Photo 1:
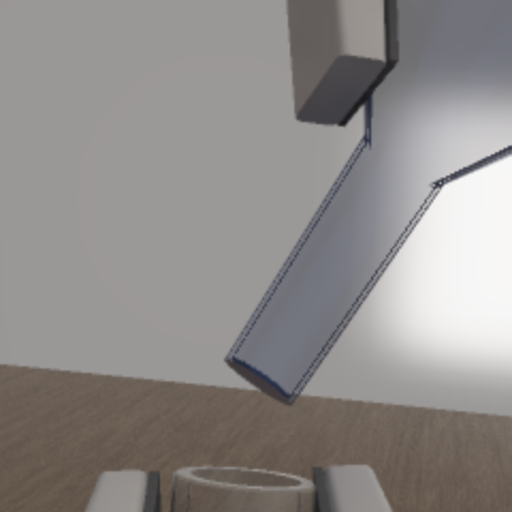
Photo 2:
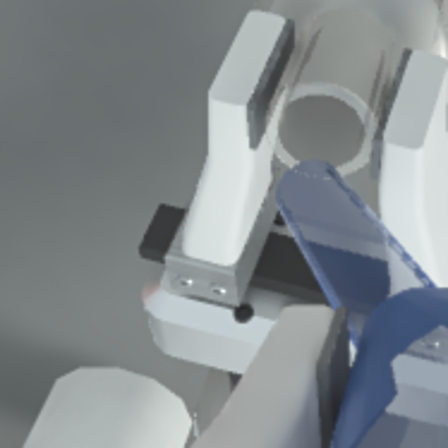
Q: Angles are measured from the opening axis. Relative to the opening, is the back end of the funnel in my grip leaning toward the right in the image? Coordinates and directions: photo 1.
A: Yes
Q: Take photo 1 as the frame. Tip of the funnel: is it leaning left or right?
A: Left.
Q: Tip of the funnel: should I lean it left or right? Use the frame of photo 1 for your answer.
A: Right.
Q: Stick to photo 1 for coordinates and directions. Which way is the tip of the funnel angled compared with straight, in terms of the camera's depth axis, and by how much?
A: Toward the camera, 10.6°
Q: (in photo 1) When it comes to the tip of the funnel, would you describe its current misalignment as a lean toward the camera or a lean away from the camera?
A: Toward
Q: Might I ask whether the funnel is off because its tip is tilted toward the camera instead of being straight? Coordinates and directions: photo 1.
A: Yes
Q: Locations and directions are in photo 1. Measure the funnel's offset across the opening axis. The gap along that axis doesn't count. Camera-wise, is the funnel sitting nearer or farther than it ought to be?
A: nearer
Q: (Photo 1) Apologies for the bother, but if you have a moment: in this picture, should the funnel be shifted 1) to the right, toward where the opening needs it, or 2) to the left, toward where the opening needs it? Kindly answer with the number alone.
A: 2
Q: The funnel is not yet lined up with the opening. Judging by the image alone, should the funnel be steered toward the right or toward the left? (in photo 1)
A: Toward the left
